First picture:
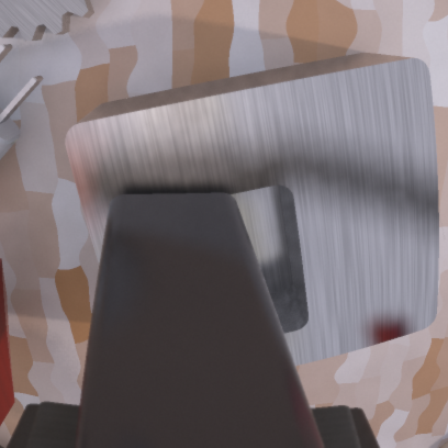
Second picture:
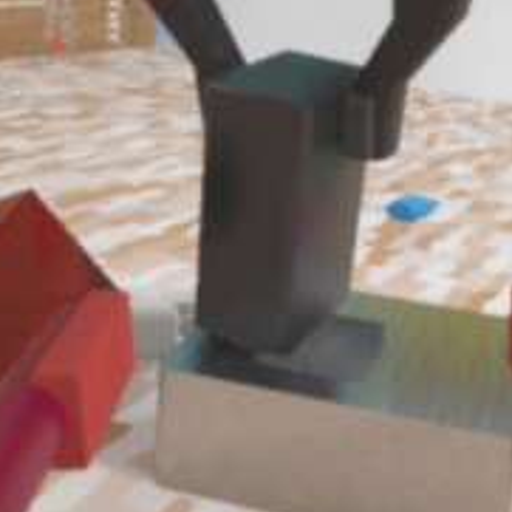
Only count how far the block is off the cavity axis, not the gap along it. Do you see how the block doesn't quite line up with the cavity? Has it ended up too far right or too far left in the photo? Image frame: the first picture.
It's ended up too far left.

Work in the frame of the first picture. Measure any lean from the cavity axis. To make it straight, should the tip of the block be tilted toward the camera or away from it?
The tip should be tilted 7.8° away from the camera.

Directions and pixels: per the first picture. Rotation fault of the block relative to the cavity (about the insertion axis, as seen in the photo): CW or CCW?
CW

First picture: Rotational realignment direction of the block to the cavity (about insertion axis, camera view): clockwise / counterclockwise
counterclockwise

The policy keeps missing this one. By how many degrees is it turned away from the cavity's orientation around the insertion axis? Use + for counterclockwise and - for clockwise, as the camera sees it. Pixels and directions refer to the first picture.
-11.9°

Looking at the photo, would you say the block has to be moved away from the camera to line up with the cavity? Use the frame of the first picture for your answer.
Yes

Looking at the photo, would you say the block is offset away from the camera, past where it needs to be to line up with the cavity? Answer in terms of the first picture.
No

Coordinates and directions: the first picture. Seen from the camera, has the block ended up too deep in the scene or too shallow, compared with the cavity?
Too shallow

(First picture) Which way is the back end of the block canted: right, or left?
It's canted right.
